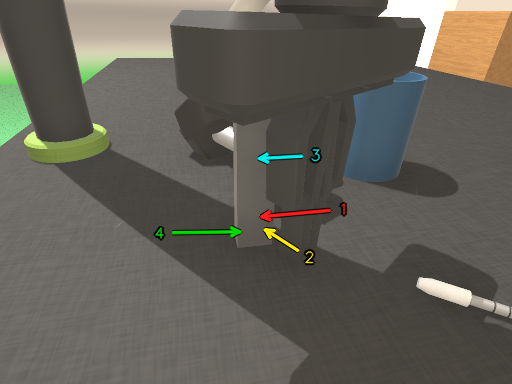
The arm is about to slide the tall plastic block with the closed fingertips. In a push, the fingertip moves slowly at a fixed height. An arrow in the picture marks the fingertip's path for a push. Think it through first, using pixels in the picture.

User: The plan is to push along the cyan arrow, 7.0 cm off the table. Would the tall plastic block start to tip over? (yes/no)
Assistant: Center of mass: [254, 182]
Path: [301, 156] to [259, 158]
The push is 7.0 cm up, and the edge of the base is 1.3 cm past the center of mass.
Tipping takes table friction over about 0.2, and most tables have more.
Answer: yes
